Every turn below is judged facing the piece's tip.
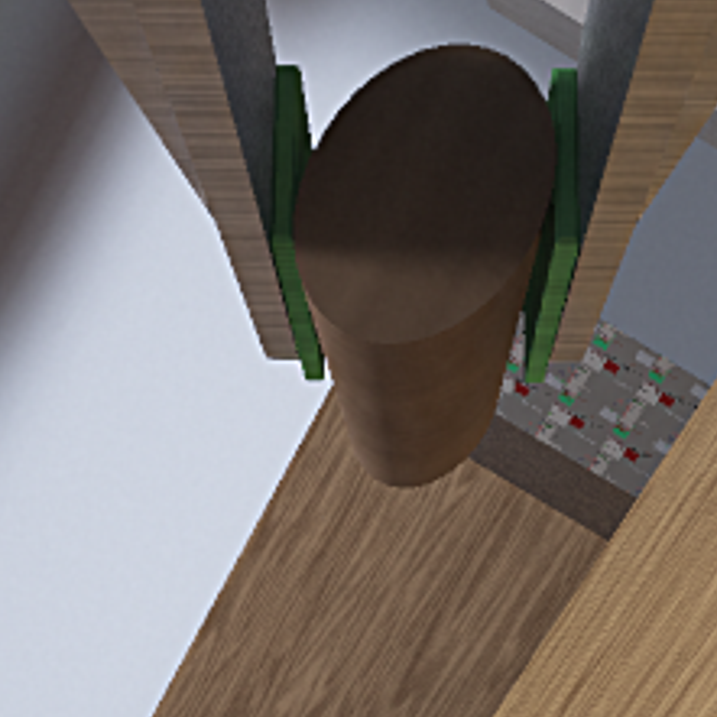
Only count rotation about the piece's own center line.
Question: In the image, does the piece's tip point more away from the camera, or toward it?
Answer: Away
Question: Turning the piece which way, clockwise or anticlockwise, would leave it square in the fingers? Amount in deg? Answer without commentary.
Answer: Clockwise, 30 degrees
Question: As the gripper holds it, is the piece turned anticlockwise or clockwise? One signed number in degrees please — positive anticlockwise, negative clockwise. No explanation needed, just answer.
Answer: 30
